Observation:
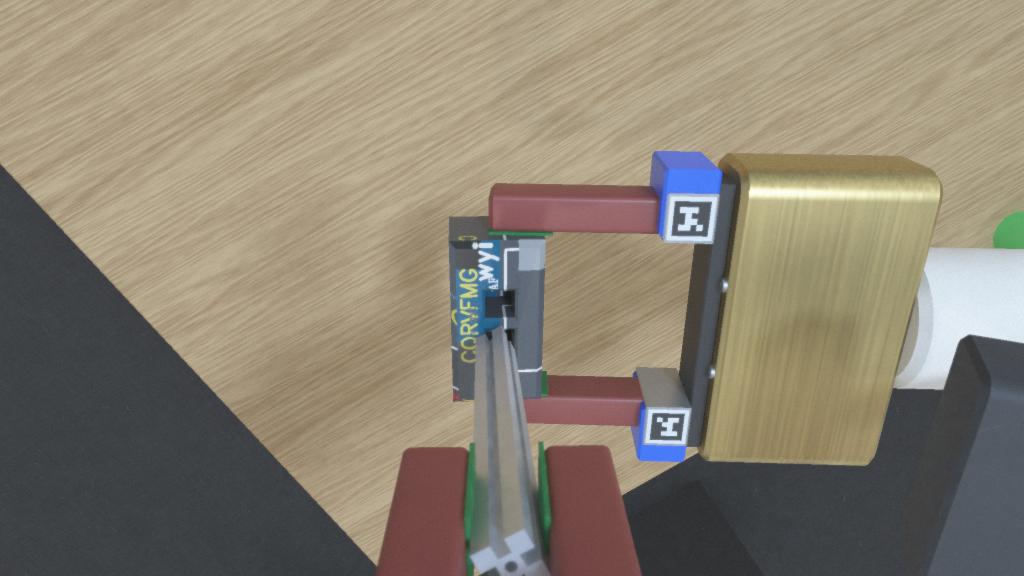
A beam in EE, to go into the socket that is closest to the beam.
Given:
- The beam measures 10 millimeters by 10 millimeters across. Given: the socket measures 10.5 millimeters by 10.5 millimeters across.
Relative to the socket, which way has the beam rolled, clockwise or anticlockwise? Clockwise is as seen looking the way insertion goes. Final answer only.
Anticlockwise
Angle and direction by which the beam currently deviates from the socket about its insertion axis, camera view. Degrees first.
28° counterclockwise
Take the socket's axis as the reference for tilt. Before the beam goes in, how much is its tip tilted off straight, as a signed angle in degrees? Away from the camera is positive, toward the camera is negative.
+11°
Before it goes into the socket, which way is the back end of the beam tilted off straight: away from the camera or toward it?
The back end is tilted 11° toward the camera.
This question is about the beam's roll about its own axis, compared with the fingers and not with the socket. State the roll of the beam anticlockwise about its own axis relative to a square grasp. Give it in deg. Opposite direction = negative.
27
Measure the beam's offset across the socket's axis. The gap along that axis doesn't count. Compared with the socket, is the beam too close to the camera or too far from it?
Too close
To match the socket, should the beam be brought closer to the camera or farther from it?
Farther
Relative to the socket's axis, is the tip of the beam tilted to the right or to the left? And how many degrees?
Right, 1 degree
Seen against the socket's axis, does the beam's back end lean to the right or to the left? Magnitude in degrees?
Left, 1 degree
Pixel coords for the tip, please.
(495, 344)
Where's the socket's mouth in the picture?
(500, 343)
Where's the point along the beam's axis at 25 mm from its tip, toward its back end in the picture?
(497, 367)
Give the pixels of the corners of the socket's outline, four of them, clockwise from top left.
(485, 331), (514, 330), (514, 356), (485, 357)
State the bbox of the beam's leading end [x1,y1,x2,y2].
[475, 325, 514, 362]
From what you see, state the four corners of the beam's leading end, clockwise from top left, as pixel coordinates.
(475, 338), (501, 325), (514, 349), (489, 362)
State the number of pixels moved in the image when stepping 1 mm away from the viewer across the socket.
2.5
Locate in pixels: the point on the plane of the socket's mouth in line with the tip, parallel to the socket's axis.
(494, 337)
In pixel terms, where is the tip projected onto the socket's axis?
(501, 351)
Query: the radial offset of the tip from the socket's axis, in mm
3.4 mm
